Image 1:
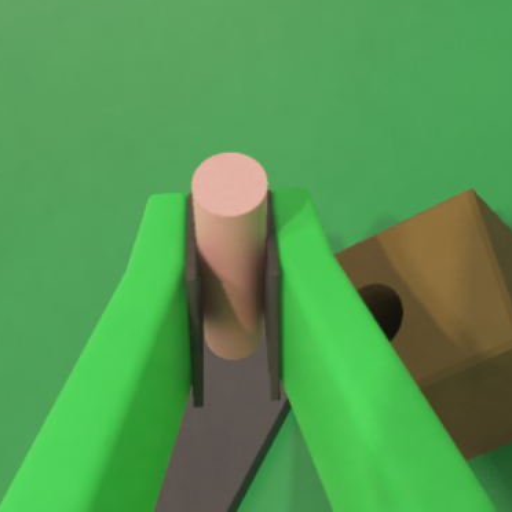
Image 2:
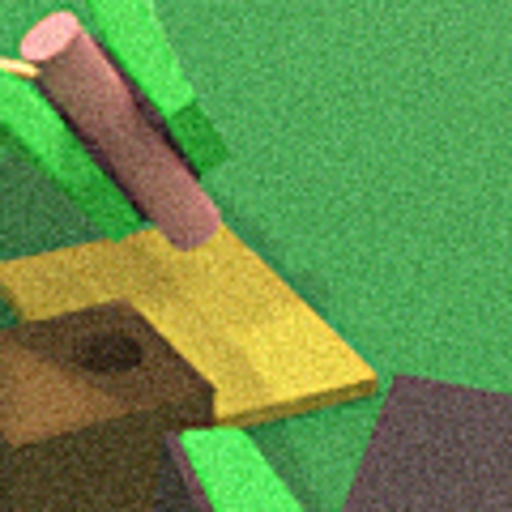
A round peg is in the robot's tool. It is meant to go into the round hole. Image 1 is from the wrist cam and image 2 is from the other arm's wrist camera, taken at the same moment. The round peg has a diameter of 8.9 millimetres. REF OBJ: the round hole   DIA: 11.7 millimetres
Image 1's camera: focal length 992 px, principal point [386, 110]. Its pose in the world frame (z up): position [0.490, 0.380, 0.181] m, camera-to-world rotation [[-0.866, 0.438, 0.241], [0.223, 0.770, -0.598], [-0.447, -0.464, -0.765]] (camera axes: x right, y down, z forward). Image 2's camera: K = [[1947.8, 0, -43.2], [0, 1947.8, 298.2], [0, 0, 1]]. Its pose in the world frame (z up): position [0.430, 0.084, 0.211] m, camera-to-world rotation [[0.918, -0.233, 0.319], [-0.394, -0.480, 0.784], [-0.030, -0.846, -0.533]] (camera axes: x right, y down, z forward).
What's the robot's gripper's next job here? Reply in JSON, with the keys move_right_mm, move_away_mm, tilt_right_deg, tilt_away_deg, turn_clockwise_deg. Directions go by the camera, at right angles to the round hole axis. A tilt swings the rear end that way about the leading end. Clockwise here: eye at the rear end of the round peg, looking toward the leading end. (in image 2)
{"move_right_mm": -12.8, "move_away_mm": -9.1, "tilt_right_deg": 30, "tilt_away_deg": 15, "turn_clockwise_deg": 0}
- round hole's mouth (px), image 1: [371, 317]
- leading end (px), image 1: [234, 332]
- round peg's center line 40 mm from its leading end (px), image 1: [230, 197]
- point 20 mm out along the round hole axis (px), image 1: [309, 276]
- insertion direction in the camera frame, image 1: [0.45, 0.46, 0.76]
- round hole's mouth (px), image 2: [107, 352]
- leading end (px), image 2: [194, 228]
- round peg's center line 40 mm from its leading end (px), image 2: [60, 52]
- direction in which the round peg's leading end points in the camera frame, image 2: [0.55, 0.60, 0.58]
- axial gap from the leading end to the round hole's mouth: 17 mm
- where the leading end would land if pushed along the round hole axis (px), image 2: [190, 323]
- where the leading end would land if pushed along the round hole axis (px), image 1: [293, 362]
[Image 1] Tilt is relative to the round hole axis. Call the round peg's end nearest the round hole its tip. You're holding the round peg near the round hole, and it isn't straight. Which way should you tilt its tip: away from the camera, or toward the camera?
toward
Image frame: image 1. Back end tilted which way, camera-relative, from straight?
Toward the camera.
